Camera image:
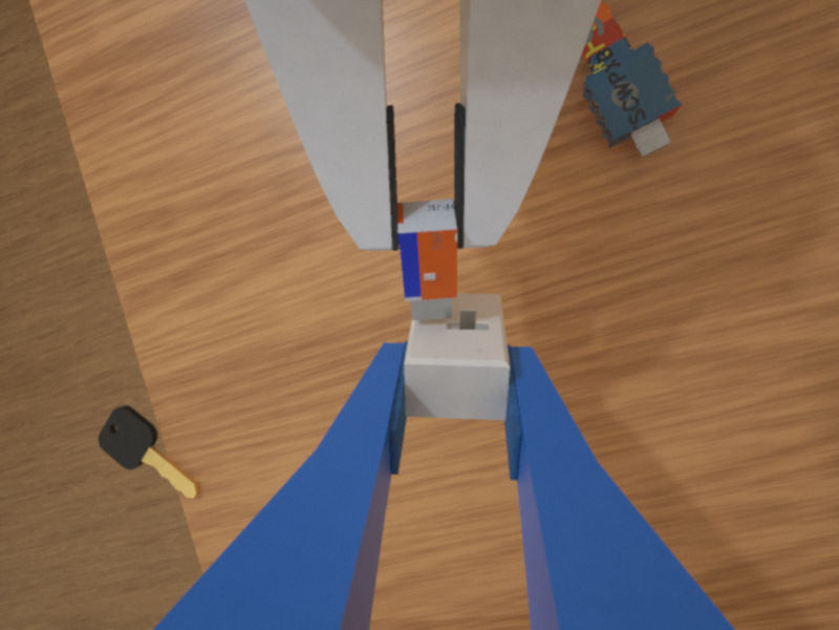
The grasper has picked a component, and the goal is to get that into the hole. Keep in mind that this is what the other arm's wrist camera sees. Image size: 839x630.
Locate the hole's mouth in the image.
x=467, y=318

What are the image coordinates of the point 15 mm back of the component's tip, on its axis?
x=428, y=261

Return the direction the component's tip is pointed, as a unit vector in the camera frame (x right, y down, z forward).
[0.05, 0.68, 0.73]

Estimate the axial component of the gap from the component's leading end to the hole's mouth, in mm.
3

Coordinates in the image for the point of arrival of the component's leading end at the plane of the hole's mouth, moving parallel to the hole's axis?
x=430, y=317

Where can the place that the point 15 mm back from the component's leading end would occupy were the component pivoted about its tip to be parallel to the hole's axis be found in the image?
x=430, y=250

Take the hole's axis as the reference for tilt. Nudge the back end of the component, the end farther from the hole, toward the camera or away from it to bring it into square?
Away from it

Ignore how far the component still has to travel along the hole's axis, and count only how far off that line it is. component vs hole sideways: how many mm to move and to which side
9 mm, right

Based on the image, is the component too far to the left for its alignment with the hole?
Yes

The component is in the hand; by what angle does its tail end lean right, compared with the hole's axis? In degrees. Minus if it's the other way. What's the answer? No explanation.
-1

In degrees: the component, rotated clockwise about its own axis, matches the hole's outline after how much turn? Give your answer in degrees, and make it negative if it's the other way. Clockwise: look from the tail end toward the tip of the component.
+6

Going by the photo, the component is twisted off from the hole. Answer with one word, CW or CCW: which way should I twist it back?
CW
